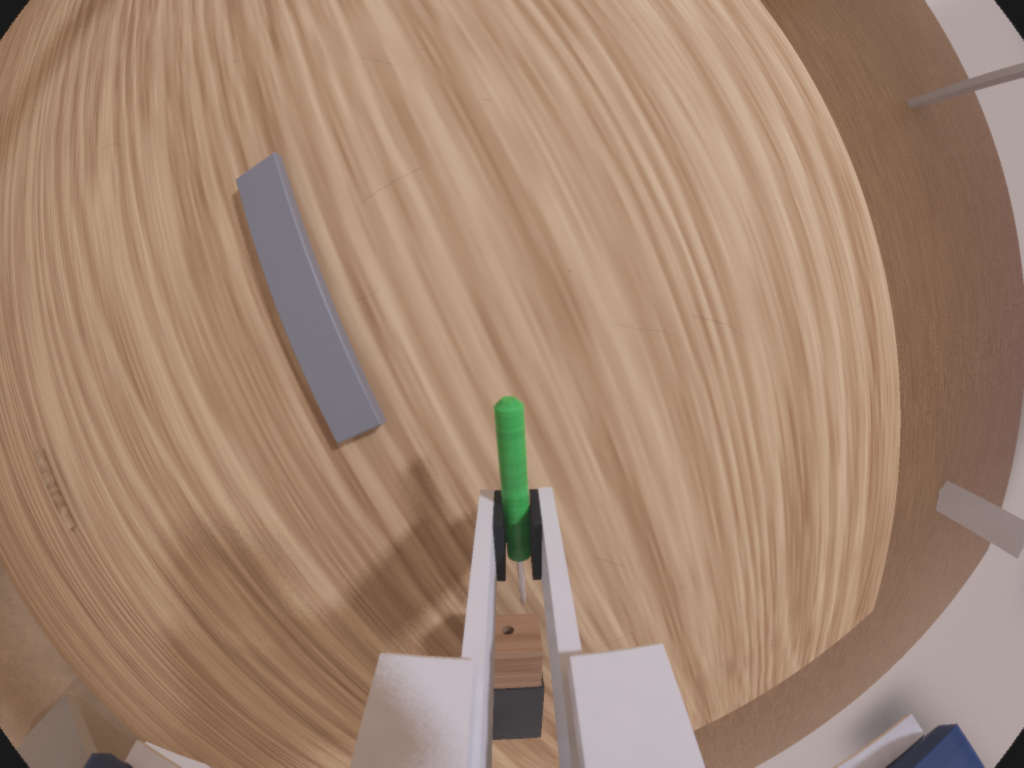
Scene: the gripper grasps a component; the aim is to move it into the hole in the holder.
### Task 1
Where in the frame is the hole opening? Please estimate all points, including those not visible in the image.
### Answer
(507, 630)

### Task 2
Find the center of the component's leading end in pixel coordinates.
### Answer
(523, 604)

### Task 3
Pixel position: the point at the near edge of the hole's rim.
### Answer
(507, 634)

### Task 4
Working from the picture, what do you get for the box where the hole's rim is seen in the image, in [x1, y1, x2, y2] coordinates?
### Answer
[501, 625, 514, 634]

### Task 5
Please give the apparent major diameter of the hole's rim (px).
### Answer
13 px

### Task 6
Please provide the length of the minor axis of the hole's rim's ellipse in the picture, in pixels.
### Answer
9 px

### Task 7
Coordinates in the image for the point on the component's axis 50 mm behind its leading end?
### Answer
(513, 473)

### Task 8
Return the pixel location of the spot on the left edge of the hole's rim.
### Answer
(501, 630)

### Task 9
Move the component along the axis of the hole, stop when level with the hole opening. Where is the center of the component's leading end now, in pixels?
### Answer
(523, 629)

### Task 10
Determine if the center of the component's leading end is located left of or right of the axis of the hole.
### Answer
Right

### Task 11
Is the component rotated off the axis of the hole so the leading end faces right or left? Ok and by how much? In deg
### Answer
Right, 3 deg

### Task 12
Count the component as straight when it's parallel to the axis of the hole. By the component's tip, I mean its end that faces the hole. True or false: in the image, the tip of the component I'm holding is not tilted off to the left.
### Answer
True

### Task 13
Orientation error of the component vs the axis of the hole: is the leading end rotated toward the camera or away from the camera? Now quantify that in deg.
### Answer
Away, 8 deg

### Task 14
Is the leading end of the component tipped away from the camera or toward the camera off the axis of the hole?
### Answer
Away

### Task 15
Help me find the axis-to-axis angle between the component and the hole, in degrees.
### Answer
9 deg
